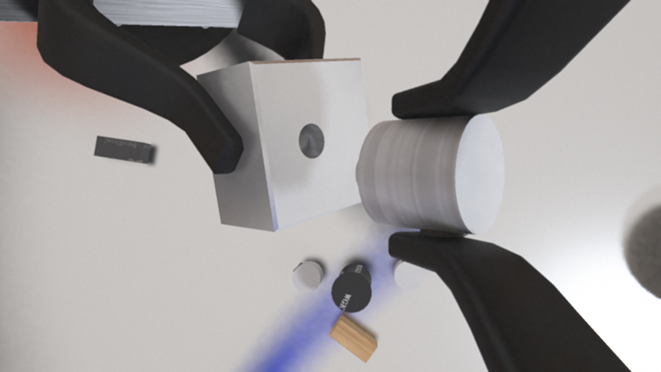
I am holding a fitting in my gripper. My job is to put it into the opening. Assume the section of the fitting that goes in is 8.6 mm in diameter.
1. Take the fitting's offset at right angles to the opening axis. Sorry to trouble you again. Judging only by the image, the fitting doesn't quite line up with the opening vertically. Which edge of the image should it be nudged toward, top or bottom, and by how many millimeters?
Top, 7.9 mm

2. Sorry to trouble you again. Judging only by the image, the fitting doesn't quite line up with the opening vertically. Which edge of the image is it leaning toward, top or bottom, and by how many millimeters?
Bottom, 7.9 mm

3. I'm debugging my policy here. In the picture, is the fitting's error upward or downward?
Downward

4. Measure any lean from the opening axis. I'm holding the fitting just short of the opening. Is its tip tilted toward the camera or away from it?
Toward the camera.

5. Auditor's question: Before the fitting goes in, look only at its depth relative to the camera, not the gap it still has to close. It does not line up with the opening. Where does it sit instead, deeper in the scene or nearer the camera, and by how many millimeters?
Nearer the camera, 5.9 mm
